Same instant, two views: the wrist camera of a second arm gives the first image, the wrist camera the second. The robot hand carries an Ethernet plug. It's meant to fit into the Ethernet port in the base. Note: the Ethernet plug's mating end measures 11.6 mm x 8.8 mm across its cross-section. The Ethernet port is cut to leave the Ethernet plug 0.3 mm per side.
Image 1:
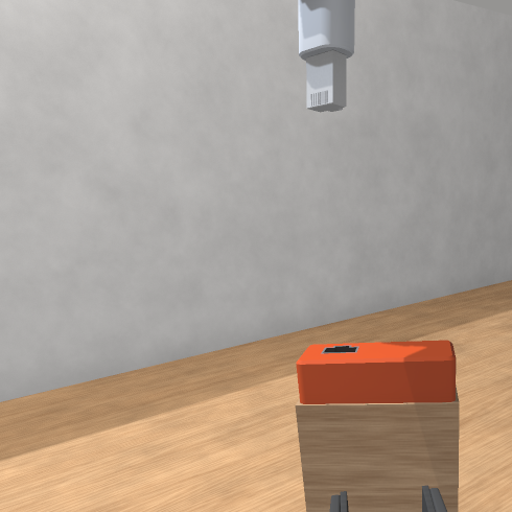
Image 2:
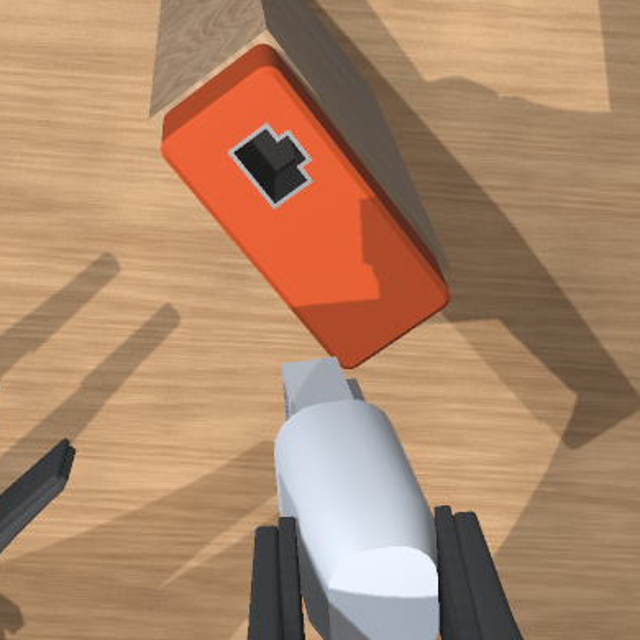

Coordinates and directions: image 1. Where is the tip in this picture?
[326, 108]
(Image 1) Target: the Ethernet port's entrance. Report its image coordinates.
[340, 350]
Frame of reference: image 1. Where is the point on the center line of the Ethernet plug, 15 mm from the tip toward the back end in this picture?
[326, 55]
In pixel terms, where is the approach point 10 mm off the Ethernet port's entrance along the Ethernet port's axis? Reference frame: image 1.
[338, 324]
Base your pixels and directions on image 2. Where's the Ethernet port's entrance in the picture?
[270, 166]
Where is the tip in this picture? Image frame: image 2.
[311, 401]
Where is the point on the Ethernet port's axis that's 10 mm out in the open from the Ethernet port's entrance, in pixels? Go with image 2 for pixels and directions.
[273, 186]
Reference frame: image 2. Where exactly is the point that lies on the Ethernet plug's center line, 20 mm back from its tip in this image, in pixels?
[344, 495]
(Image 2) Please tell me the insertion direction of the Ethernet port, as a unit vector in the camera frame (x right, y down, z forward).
[-0.03, -0.42, 0.91]
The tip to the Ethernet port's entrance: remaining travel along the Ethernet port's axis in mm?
82.6 mm
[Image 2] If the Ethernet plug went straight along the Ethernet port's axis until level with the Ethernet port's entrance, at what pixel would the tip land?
[274, 170]
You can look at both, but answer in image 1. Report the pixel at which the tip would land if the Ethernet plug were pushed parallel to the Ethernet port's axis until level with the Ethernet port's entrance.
[343, 349]
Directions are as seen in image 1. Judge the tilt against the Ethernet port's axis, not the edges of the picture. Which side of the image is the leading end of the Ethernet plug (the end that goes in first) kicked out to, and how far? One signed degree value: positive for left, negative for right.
4°
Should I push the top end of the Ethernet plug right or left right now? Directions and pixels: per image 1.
Left
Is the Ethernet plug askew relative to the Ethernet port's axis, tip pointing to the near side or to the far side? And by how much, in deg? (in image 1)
3 degrees to the near side
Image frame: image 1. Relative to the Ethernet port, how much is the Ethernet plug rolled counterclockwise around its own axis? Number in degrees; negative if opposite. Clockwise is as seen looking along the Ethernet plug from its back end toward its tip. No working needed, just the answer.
-32
